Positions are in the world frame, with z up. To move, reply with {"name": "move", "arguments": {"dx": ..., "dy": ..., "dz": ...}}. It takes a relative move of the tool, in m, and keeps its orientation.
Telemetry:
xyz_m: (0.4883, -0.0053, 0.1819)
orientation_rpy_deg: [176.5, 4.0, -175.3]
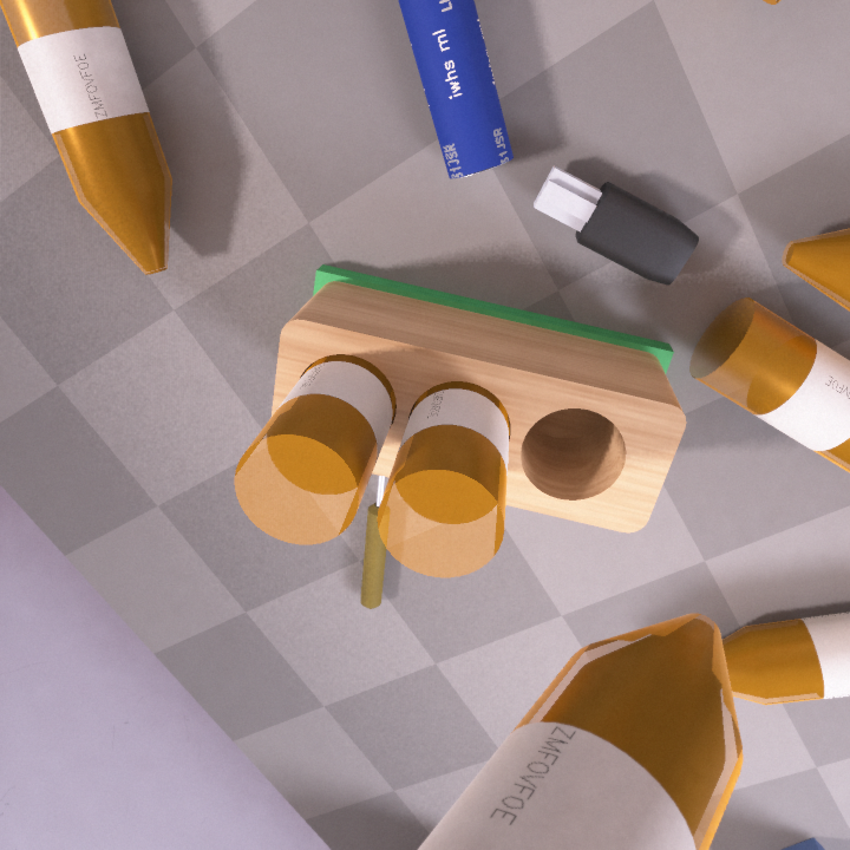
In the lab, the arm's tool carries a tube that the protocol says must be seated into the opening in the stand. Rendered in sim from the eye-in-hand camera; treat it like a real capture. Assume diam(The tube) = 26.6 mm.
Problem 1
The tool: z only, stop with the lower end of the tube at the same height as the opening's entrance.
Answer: {"name": "move", "arguments": {"dx": 0.0000, "dy": 0.0000, "dz": -0.0741}}

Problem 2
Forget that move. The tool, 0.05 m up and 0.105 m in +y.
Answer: {"name": "move", "arguments": {"dx": 0.0000, "dy": 0.1050, "dz": 0.0500}}
